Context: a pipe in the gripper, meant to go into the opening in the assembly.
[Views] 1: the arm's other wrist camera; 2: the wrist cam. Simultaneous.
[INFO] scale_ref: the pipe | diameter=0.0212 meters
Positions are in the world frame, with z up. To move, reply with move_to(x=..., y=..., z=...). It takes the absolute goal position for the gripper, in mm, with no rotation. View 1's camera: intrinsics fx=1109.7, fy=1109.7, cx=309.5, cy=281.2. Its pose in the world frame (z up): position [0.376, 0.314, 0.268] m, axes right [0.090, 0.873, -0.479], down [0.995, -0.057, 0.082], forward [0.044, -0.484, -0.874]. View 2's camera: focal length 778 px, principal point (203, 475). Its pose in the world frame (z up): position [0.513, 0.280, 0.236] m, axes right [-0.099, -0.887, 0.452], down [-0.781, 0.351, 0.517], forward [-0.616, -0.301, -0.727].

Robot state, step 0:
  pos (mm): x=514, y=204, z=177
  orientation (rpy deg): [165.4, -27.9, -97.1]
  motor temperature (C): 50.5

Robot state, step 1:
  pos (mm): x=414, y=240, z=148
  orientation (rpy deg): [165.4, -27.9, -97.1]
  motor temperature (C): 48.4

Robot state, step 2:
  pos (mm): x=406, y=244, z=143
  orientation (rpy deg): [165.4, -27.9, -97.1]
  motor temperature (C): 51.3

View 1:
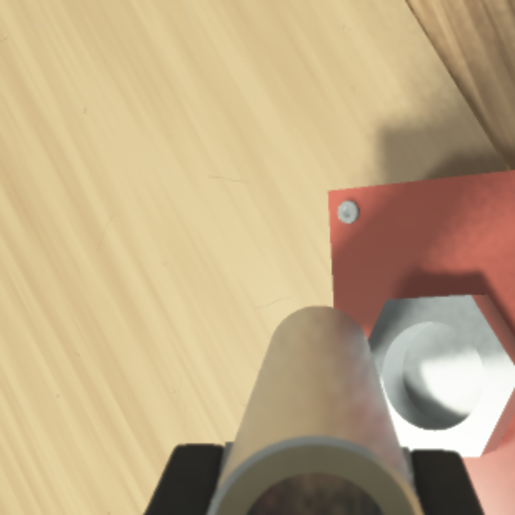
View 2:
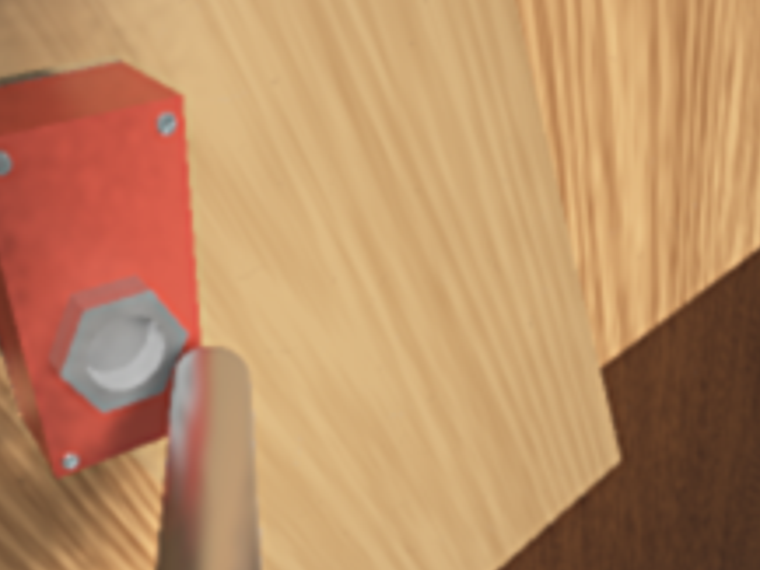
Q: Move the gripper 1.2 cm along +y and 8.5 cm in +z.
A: move_to(x=406, y=256, z=228)
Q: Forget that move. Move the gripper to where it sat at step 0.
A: move_to(x=514, y=204, z=177)
